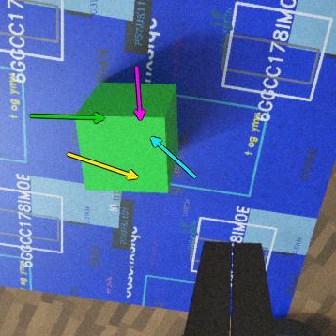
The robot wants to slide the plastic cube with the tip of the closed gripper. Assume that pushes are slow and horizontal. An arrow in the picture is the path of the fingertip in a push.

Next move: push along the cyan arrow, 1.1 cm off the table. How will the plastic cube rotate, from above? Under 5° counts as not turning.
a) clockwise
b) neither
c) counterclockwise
b
